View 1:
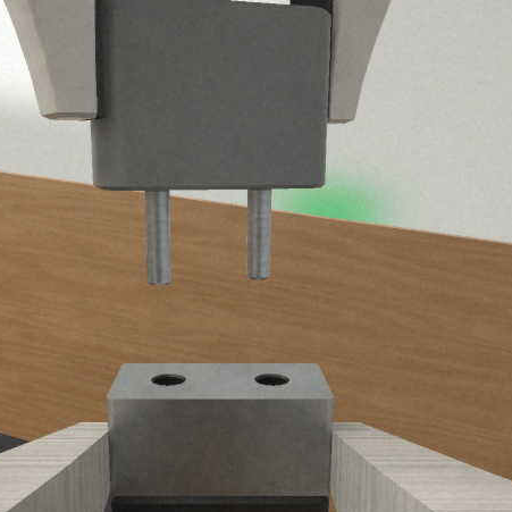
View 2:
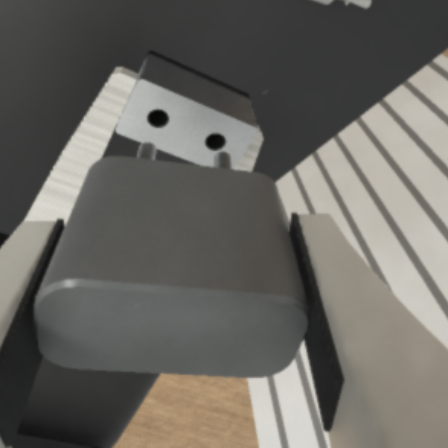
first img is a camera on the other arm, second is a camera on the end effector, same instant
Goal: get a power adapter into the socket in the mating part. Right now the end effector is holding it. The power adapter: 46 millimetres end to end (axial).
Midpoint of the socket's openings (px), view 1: [220, 379]
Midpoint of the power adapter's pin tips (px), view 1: [210, 281]
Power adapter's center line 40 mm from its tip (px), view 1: [209, 50]
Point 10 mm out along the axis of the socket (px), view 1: [220, 327]
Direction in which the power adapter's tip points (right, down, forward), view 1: [0.00, 0.98, 0.22]
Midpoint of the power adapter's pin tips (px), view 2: [185, 152]
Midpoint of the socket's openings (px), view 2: [187, 130]
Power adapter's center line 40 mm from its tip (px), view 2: [176, 299]
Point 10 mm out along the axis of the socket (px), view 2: [186, 150]
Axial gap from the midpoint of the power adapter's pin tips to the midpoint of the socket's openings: 17.7 mm
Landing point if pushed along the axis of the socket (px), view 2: [187, 117]
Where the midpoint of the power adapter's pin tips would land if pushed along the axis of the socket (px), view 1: [210, 372]
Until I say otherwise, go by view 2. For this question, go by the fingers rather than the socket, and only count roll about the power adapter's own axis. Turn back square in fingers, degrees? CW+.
-10°
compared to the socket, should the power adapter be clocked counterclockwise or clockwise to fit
clockwise
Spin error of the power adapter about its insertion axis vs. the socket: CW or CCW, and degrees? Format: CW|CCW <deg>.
CCW 17
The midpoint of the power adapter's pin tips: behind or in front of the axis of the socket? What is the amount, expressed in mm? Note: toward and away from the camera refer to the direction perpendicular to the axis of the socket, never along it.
In front, 4.6 mm
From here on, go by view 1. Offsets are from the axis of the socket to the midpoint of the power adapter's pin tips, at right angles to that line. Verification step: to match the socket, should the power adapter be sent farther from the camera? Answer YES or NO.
NO
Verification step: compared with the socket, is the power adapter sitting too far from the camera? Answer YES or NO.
YES
